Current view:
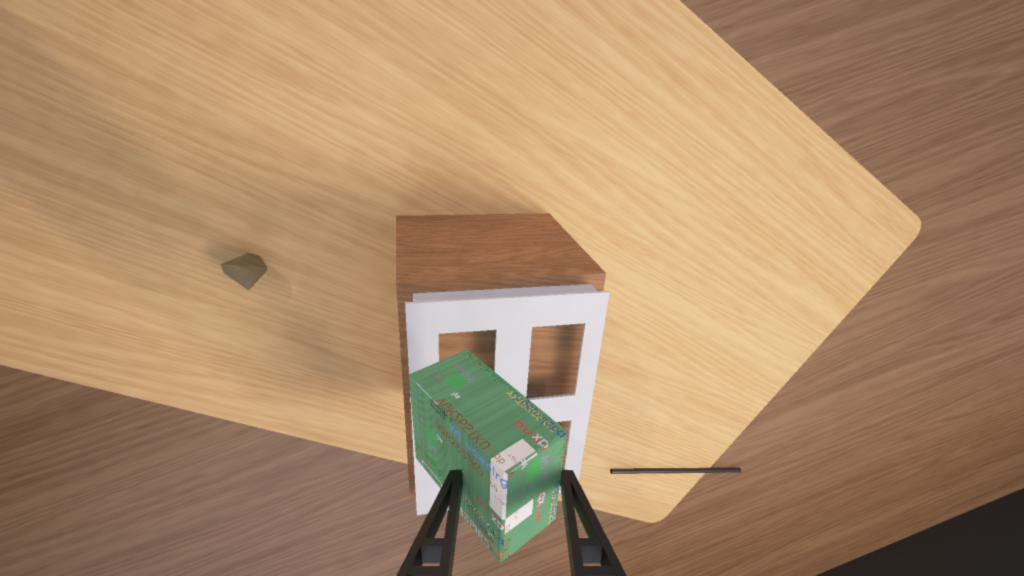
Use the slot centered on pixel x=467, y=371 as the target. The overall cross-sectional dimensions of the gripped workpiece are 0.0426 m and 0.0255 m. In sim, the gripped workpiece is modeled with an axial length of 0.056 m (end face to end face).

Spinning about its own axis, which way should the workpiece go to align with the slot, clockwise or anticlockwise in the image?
It should go clockwise.
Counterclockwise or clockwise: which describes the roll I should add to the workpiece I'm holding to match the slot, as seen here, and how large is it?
Clockwise, 2°.
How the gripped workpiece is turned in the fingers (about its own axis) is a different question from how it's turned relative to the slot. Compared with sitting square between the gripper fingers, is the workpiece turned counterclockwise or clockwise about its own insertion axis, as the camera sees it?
Clockwise
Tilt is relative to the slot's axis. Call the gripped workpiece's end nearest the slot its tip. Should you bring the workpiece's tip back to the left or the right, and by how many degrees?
The right, 27°
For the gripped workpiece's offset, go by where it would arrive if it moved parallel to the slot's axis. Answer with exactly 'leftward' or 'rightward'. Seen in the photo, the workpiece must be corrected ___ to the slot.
rightward
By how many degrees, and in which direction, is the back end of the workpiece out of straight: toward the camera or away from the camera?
5°, away from the camera
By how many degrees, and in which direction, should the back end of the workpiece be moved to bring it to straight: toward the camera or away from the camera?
5°, toward the camera
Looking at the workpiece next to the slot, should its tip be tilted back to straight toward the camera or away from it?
Its tip should be tilted back away from the camera.
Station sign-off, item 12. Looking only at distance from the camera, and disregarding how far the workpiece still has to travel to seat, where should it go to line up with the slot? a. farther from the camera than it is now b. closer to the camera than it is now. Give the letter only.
a
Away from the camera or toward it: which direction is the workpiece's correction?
Away from the camera.
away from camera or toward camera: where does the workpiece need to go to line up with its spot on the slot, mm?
away from camera, 10.9 mm
